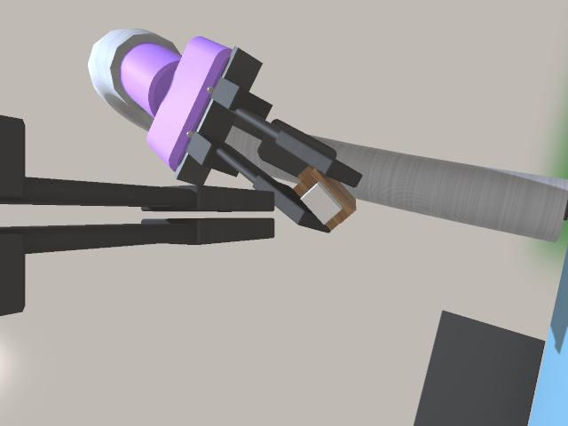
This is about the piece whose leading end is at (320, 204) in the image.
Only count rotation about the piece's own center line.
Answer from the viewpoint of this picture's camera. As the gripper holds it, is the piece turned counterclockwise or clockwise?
clockwise
